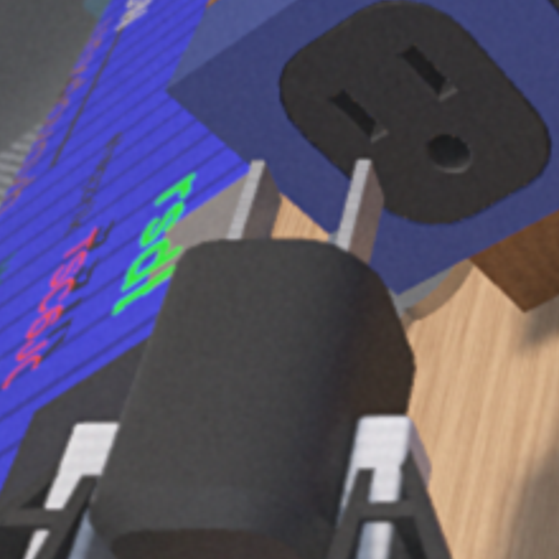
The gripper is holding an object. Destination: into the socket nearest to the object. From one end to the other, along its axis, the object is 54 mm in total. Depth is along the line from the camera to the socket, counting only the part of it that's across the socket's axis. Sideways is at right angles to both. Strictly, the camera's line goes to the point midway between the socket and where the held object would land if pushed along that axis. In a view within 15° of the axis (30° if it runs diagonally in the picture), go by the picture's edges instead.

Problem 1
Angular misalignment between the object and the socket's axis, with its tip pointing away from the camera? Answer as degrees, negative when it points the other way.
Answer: -6
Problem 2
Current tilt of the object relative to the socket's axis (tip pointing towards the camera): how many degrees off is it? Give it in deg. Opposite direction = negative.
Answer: 6
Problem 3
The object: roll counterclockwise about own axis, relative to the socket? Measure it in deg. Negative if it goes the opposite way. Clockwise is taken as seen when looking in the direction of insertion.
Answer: -31
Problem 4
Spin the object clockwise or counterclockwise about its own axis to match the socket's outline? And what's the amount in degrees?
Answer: counterclockwise, 31°
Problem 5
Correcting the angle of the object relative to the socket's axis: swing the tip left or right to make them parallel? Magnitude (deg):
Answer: right, 2°
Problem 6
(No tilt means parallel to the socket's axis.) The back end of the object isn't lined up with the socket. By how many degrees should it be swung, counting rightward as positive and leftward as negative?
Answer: -2°
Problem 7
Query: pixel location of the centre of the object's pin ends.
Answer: x=332, y=208
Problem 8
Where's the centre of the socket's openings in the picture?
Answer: x=418, y=123
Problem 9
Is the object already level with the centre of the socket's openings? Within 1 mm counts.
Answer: no
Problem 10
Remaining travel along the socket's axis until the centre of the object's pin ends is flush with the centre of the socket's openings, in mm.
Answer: 18.6 mm
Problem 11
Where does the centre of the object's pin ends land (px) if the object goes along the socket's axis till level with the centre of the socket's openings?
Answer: x=360, y=122
